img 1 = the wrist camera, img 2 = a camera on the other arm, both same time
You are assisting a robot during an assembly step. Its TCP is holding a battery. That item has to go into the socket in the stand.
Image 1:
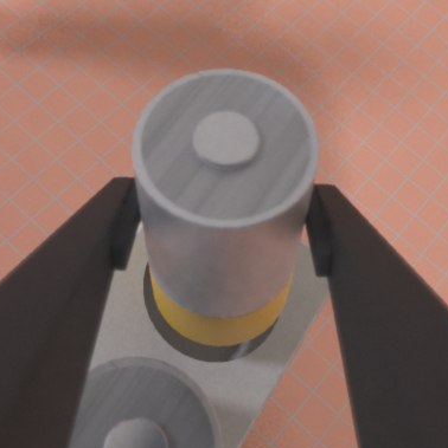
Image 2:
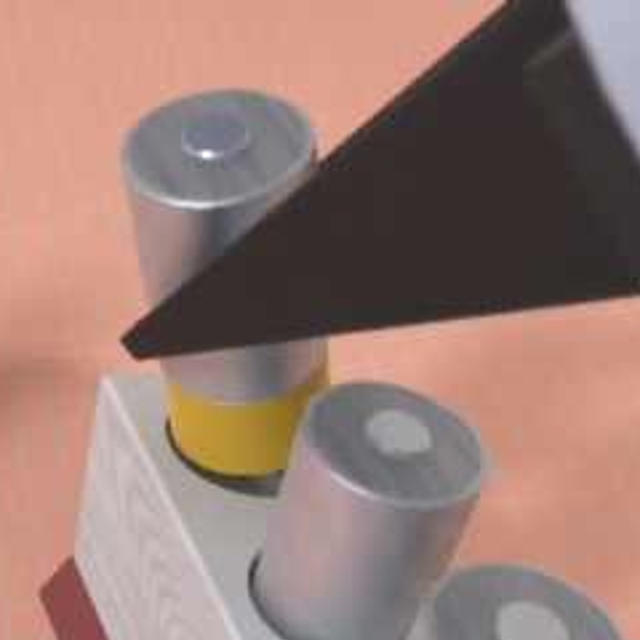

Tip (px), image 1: (220, 279)
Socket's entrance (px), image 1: (214, 287)
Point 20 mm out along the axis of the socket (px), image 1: (246, 265)
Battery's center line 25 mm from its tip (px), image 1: (223, 222)
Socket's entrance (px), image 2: (250, 439)
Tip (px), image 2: (251, 417)
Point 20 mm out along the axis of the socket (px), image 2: (277, 337)
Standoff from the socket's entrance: 4.0 mm
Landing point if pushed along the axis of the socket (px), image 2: (246, 436)
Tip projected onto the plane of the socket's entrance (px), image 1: (215, 283)

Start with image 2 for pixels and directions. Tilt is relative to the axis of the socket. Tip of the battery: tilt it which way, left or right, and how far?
16° to the left

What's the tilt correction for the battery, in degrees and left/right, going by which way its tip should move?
16° left

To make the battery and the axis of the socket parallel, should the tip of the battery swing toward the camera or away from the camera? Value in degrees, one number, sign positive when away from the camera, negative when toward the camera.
-10

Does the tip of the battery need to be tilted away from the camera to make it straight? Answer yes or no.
no

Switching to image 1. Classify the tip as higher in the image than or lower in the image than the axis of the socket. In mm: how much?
0.8 mm higher

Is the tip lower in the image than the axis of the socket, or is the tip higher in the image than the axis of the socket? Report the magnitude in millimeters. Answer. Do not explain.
0.8 mm higher

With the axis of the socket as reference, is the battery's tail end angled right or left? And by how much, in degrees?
16° left

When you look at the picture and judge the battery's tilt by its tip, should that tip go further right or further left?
The tip should go further left.
